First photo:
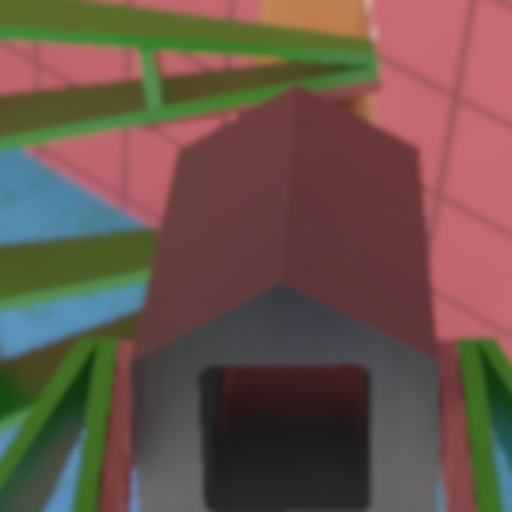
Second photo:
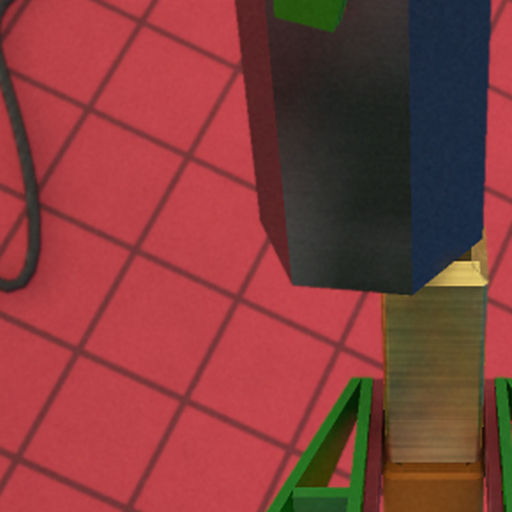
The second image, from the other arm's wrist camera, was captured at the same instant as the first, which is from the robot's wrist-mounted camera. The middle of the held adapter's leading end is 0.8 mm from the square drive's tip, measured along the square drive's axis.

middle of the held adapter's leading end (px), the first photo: [299, 211]
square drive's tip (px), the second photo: [434, 239]
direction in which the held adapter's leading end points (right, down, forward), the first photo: [0.01, -0.34, 0.94]
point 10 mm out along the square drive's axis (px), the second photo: [434, 168]
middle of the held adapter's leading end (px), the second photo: [370, 231]

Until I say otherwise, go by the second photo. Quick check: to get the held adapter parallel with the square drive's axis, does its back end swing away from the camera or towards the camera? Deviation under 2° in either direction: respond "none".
none
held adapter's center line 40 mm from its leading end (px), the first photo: [287, 419]

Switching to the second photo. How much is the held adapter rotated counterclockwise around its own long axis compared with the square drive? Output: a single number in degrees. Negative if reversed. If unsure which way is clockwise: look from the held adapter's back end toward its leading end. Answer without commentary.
-7
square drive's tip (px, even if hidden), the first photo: [306, 278]
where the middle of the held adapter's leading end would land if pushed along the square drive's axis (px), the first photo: [300, 208]

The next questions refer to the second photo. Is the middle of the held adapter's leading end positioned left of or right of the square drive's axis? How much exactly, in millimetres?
left, 7.7 mm
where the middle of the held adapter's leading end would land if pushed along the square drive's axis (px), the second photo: [370, 237]
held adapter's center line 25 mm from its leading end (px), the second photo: [362, 39]

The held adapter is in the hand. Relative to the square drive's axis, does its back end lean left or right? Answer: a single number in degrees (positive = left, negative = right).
0
